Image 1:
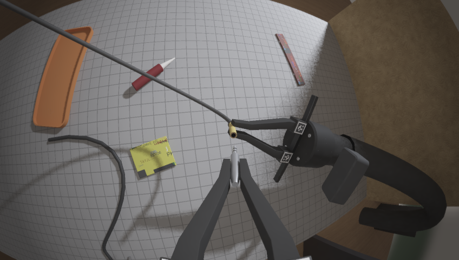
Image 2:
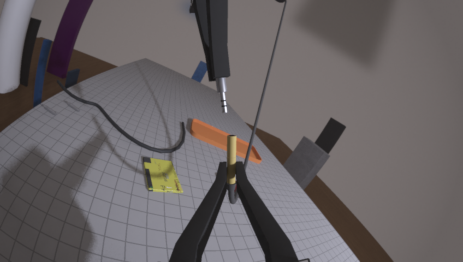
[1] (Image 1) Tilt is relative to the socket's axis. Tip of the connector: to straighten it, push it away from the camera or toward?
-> Away
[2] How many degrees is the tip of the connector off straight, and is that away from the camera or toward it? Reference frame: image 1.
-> 7°, toward the camera
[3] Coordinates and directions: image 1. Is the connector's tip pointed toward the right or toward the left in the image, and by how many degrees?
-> Toward the right, 5°
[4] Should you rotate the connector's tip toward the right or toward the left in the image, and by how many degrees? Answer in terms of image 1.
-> Toward the left, 5°
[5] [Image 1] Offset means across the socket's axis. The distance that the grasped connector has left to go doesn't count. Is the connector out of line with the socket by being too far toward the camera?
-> No
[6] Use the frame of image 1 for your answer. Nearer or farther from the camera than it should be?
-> farther
